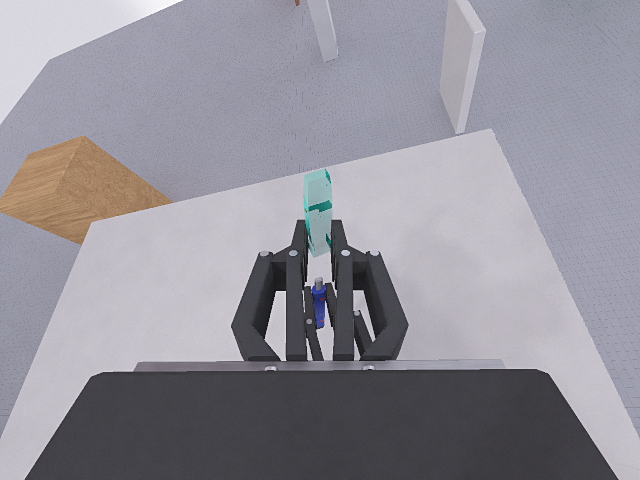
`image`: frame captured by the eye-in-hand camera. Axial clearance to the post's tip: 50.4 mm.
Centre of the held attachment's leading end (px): (319, 248)
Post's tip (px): (318, 279)
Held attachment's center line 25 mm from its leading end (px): (318, 227)
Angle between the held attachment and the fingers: 71.3°
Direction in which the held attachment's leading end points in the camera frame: [0.02, 0.54, 0.84]
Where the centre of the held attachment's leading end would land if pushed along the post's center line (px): (319, 283)
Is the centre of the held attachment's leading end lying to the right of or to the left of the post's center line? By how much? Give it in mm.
1 mm right
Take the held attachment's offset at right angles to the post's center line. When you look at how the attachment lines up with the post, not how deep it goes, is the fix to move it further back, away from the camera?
Yes
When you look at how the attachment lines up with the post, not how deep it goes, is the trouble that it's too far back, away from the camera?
No
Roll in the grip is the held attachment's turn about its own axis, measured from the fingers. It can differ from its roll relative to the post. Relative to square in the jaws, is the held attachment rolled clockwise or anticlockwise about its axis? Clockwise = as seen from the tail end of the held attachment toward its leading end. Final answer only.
Anticlockwise
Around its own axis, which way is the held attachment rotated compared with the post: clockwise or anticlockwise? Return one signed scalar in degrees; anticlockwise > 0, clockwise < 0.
7.5
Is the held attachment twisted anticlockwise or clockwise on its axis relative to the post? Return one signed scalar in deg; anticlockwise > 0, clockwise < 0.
7.5
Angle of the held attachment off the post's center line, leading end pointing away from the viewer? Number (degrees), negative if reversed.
3.5
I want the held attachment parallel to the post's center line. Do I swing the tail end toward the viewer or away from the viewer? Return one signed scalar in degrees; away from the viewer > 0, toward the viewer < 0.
3.5
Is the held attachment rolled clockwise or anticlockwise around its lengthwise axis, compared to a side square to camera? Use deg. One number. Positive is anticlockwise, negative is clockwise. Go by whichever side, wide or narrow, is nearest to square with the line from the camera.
22.9
